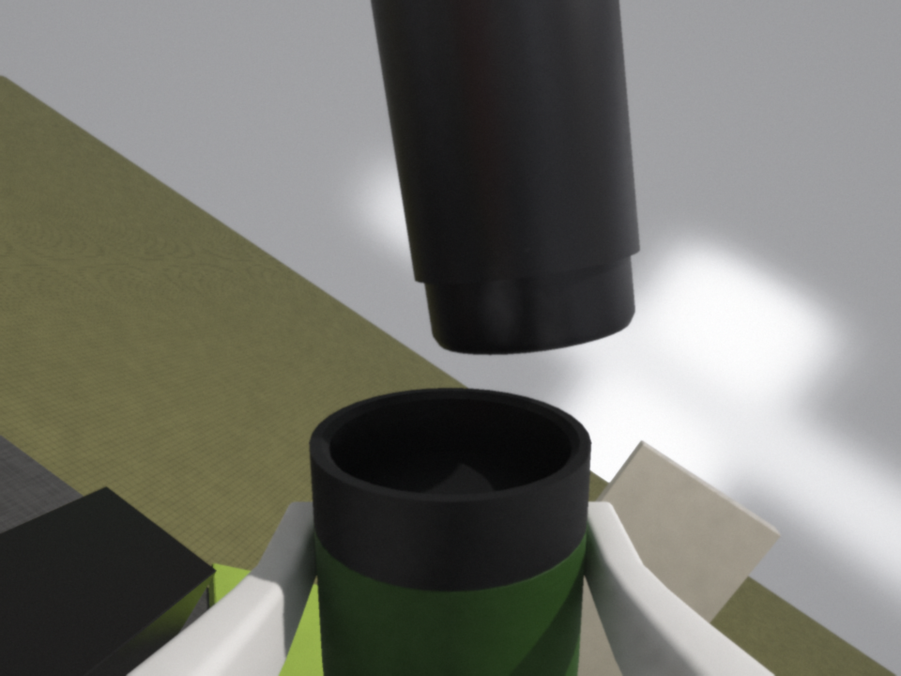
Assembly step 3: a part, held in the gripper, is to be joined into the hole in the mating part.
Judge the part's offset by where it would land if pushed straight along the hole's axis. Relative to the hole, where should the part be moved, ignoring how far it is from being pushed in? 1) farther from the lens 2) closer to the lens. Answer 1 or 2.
2

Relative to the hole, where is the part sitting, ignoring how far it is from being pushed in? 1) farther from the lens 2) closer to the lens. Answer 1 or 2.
1

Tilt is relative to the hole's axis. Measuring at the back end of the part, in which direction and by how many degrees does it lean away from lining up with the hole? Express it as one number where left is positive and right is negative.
+8°

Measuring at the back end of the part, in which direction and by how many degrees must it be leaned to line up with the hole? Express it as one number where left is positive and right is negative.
-8°

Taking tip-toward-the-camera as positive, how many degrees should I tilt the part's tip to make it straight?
-2 degrees
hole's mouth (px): (450, 432)
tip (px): (532, 329)
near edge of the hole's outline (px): (440, 490)
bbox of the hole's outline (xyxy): [329, 393, 571, 489]
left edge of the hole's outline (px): (332, 429)
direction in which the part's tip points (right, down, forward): [0.14, 0.97, 0.21]
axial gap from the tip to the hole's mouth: 11.2 mm
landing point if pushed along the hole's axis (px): (530, 398)
